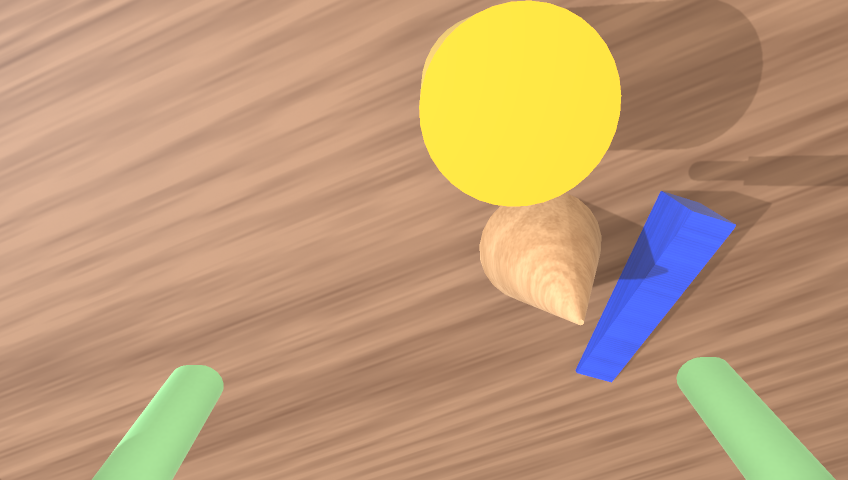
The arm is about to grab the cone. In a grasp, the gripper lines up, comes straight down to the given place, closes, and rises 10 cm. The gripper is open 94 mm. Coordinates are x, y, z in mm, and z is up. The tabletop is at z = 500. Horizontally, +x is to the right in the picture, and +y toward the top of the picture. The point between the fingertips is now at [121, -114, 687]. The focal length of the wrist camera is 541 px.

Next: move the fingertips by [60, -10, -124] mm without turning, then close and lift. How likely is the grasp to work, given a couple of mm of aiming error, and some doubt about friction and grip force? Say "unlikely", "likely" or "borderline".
unlikely
